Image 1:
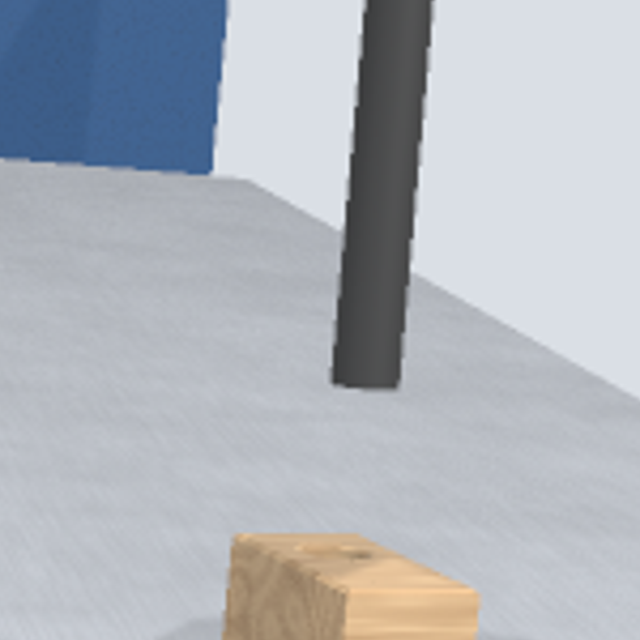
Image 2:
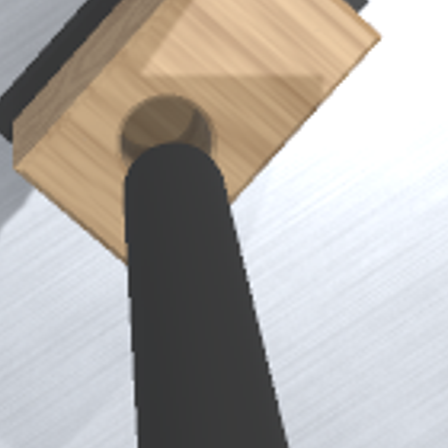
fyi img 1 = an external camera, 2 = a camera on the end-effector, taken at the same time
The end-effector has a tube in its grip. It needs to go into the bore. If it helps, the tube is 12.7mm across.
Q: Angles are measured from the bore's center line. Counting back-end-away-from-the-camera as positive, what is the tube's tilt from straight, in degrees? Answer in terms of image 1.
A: 3.2 degrees

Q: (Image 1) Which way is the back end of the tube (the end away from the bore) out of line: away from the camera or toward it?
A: Away from the camera

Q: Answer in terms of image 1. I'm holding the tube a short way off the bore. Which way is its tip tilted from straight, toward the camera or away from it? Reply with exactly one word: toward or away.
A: toward

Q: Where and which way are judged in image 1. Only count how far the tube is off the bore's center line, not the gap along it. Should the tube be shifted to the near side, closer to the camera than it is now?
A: Yes

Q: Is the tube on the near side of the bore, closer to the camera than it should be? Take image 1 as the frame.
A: No

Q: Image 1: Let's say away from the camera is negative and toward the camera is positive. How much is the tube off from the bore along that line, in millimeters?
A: -1 mm

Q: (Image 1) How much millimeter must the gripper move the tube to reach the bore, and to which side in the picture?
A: 3 mm to the left
